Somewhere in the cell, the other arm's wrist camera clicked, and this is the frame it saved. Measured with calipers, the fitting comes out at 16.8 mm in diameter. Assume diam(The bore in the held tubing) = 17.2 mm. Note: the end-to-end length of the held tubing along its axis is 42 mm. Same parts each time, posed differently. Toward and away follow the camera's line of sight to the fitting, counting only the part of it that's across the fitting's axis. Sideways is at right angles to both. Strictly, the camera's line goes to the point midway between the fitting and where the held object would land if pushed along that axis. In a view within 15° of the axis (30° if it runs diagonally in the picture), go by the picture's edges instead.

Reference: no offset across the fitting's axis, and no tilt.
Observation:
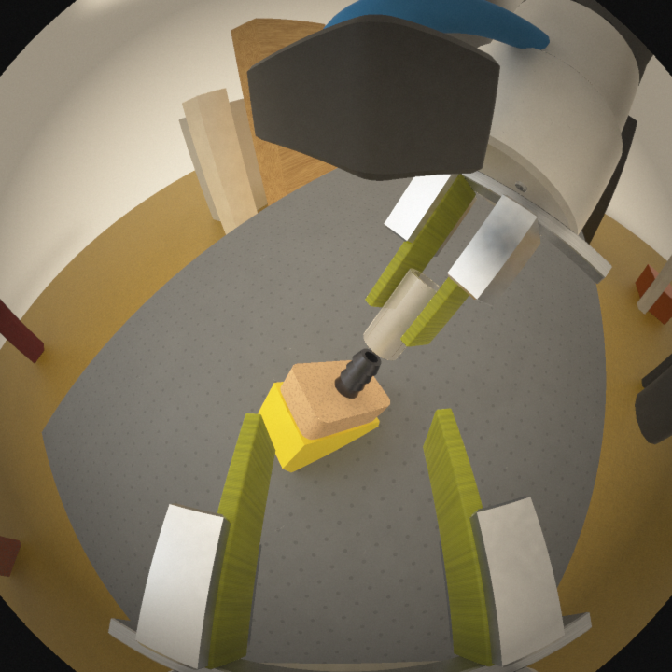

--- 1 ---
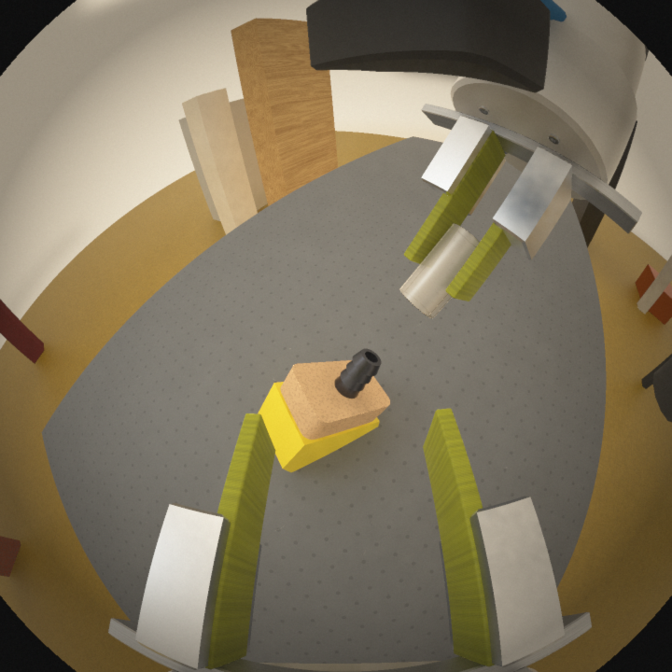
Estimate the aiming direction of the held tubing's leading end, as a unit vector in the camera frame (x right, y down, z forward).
[-0.57, 0.71, 0.42]
